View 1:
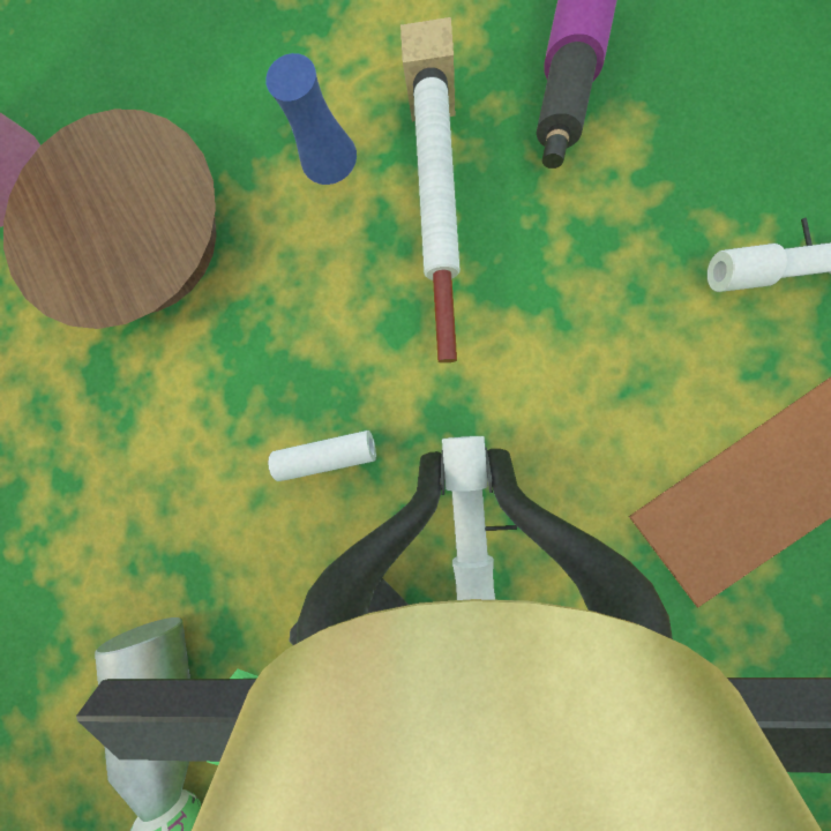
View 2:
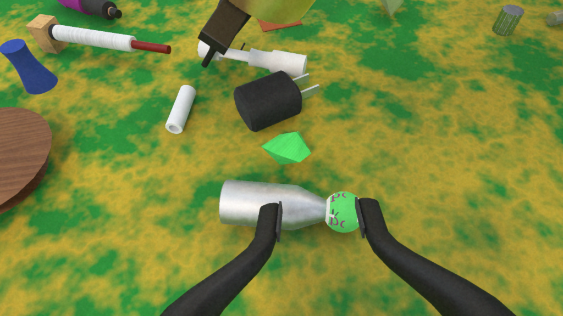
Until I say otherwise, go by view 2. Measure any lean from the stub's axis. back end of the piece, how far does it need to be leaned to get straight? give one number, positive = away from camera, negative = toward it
-2°
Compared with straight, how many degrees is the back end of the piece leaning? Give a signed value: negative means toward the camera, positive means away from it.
+2°
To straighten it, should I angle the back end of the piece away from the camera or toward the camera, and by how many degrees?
Toward the camera, 2 degrees
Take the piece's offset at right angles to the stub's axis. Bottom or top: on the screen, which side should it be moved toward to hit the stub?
bottom
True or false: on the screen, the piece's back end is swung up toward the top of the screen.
False
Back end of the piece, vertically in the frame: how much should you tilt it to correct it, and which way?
2°, up
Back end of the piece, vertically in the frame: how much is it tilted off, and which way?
2°, down
